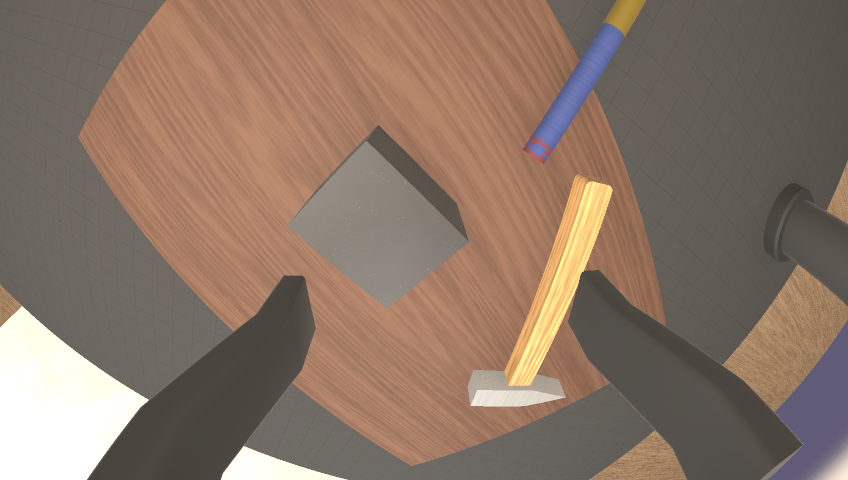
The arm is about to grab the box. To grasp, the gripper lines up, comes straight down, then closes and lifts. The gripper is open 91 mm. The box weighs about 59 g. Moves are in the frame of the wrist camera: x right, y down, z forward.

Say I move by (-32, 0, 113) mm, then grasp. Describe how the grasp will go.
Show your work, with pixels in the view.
Open fingertips: (319, 272) and (455, 271)
Their height above the table: 17 mm
Way in: clear.
The fingers overlap it by 38 mm from their tips.
They meet a corner or a slope.
That's too steep for friction to hold.
Answer: It slips out as the fingers close.

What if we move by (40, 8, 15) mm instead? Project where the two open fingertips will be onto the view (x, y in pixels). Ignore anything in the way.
(430, 320) and (639, 306)

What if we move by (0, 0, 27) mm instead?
(331, 293) and (548, 288)
